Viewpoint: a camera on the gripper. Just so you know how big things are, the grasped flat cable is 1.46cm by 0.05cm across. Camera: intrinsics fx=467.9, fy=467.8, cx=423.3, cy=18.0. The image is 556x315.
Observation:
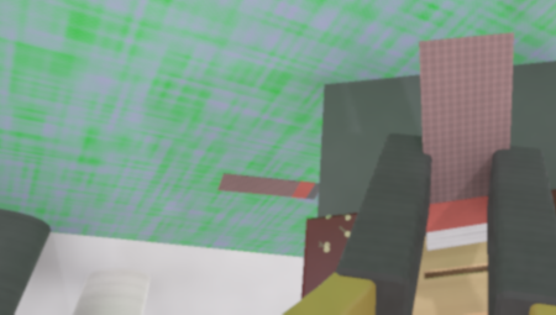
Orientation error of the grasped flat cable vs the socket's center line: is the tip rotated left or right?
right
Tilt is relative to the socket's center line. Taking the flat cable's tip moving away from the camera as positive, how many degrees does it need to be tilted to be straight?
25.3°
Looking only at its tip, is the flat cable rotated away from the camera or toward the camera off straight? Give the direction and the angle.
Toward the camera, 25.3°
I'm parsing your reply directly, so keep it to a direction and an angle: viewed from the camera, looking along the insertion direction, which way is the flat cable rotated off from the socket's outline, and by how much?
counterclockwise 4.2°
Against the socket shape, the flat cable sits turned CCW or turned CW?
CCW
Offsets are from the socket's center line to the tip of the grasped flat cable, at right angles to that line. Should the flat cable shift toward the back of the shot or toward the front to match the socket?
Toward the front
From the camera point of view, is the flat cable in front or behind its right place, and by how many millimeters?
Behind, 1.7 mm
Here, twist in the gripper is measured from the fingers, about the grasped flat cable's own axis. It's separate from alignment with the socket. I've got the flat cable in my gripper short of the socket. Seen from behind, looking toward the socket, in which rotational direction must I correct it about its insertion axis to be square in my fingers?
Clockwise
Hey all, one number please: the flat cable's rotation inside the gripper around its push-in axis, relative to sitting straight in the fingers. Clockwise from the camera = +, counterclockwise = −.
-16.7°
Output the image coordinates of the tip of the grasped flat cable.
(467, 243)
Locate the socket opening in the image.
(463, 270)
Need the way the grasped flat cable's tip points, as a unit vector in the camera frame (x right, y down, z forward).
[0.03, 0.94, 0.34]
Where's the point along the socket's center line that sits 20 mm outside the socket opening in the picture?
(467, 232)
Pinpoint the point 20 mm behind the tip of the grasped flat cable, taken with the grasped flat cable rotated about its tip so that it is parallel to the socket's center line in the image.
(472, 195)
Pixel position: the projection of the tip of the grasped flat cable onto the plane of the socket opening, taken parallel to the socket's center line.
(465, 261)
